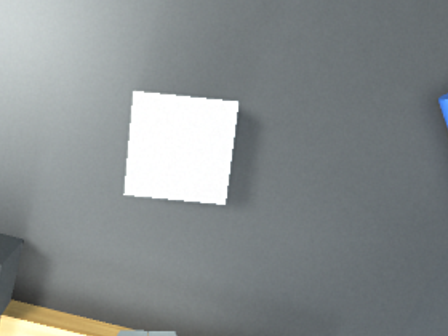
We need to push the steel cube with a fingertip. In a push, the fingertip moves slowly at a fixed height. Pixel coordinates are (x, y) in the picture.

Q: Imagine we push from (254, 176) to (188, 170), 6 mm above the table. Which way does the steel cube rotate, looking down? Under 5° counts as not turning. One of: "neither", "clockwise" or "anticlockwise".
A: clockwise
